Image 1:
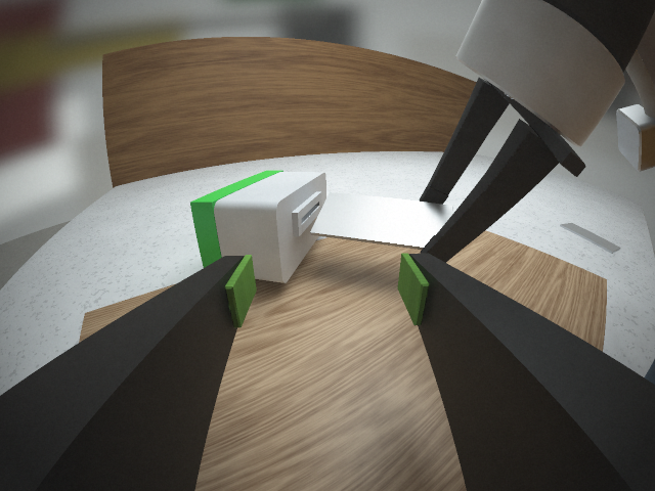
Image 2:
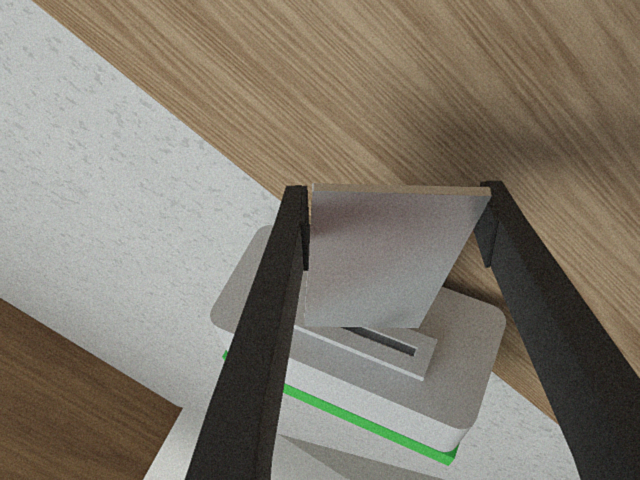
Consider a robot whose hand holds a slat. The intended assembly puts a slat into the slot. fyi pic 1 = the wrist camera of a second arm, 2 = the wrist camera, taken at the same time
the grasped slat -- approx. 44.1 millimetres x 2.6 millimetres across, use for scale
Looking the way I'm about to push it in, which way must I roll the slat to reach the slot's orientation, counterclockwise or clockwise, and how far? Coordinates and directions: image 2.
Clockwise, 24°.
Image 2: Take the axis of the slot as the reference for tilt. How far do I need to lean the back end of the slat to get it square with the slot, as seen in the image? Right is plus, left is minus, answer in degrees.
-5°
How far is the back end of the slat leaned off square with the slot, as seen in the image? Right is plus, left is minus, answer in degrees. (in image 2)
5°
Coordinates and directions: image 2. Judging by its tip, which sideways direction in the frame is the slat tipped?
Left
